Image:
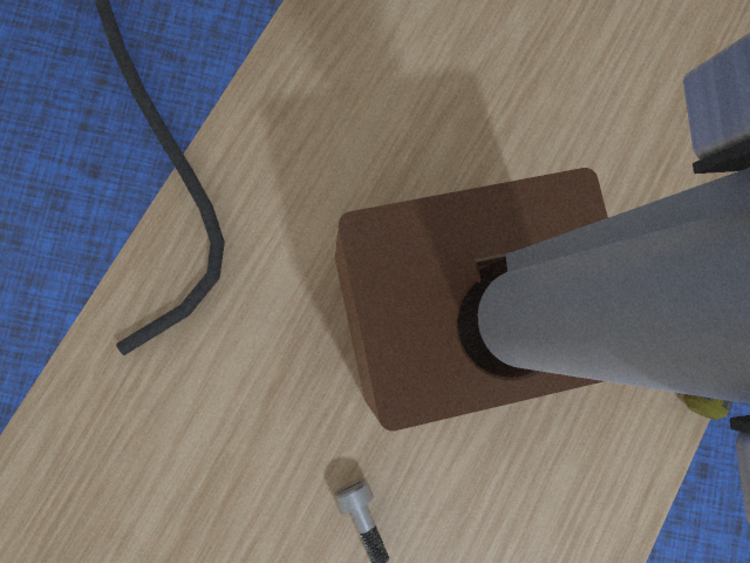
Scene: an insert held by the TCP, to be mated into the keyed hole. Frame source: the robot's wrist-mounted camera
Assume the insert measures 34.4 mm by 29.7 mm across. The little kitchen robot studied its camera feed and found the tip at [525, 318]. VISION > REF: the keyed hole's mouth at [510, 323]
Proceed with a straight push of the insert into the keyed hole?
No. Swing the insert's back end 3 deg toward the viewer, pivoting on its tip. Twist it 6 deg anticlockwise, as seen from its back end. Then guide it straight in.
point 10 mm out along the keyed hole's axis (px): [520, 322]
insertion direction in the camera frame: [-0.10, 0.11, 0.99]
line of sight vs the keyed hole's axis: 18 deg
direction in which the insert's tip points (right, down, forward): [-0.16, 0.09, 0.98]
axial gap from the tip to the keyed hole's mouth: 12.2 mm
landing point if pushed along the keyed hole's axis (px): [512, 319]
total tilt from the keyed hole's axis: 4 deg
